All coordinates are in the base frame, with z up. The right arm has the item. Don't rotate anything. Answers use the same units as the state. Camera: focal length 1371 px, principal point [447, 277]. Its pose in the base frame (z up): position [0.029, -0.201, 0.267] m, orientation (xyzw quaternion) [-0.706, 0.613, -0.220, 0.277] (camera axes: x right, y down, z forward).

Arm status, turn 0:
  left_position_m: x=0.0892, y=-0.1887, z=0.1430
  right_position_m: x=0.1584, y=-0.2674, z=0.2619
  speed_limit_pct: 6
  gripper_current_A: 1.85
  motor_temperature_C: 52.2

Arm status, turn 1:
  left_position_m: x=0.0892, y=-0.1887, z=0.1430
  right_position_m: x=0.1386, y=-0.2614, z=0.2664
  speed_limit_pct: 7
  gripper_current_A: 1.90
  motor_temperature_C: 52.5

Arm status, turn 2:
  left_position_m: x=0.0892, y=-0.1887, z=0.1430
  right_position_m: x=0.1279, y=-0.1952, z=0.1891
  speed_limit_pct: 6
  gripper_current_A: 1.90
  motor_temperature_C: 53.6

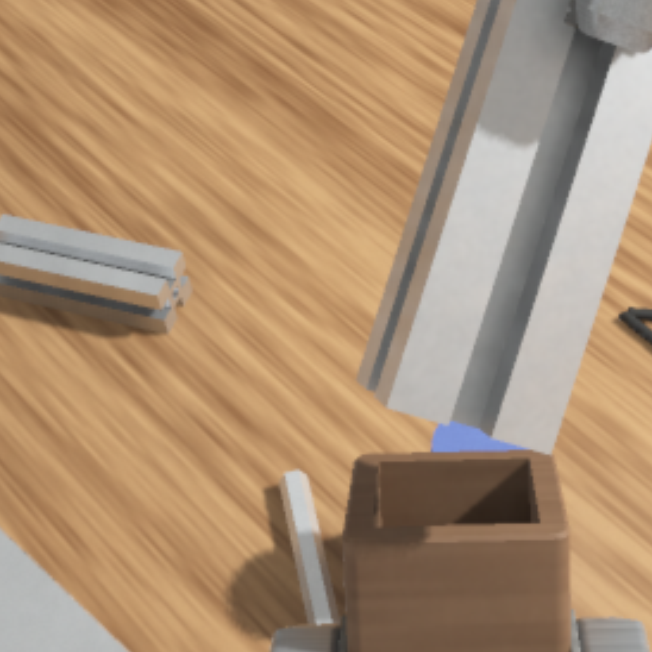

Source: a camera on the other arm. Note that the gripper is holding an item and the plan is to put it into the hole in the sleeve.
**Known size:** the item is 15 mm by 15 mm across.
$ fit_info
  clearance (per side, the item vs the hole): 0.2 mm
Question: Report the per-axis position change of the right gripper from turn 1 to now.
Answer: x=-0.0107, y=0.0662, z=-0.0773
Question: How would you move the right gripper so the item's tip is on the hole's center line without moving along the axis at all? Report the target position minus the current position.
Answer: x=0.0067, y=0.0008, z=-0.0045
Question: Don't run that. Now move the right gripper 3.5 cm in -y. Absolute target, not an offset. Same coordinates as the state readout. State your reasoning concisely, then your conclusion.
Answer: Now at x=0.1279, y=-0.1952, z=0.1891
Move by x=0.0000, y=-0.0350, z=0.0000
x: 0.1279 + 0.0000 = 0.1279
y: -0.1952 - 0.0350 = -0.2302
z: 0.1891 + 0.0000 = 0.1891
Answer: x=0.1279, y=-0.2302, z=0.1891
